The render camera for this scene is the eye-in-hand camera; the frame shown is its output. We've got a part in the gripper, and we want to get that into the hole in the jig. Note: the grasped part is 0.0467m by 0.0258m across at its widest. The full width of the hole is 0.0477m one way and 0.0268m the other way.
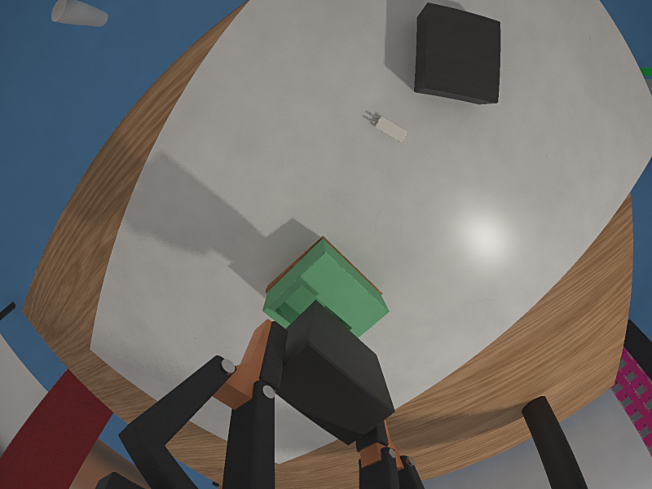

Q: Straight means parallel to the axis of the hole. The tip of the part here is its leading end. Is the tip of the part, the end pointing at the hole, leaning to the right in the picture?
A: Yes
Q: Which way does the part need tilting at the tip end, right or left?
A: Left
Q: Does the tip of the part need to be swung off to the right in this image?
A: No.
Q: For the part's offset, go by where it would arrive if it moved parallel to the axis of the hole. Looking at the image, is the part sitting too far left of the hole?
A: No
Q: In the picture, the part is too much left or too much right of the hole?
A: Too much right
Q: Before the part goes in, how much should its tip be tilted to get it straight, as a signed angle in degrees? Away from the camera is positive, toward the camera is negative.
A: -12°
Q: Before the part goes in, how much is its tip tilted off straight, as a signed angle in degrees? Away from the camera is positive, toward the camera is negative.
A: +12°
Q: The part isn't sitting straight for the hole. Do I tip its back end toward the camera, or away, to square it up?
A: Away
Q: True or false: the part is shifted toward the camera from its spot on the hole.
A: True
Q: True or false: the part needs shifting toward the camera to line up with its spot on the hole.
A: False
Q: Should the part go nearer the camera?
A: No
